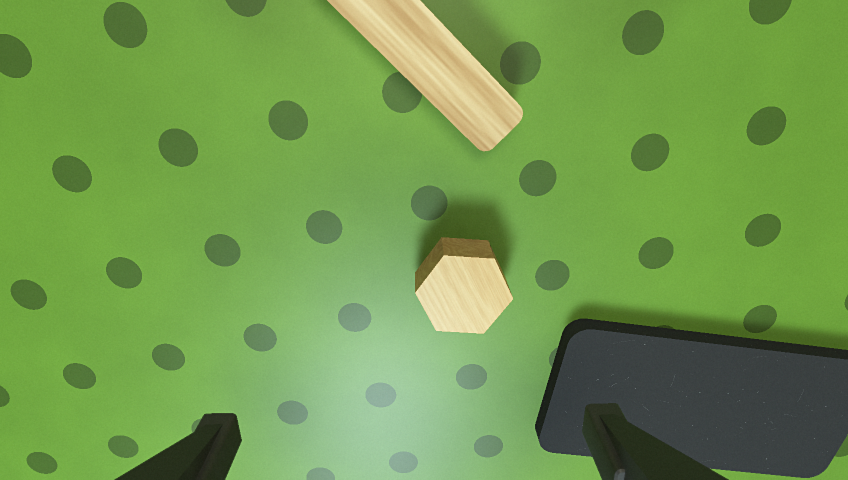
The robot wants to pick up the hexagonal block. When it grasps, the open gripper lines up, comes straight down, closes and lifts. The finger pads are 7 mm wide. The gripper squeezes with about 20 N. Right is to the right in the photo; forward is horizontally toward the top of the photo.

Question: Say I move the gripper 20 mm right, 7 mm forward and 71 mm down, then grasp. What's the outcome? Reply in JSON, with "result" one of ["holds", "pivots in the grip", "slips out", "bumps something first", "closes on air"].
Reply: {"result": "closes on air"}

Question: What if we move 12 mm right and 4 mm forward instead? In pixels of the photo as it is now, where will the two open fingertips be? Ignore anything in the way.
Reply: [286, 414] and [633, 405]
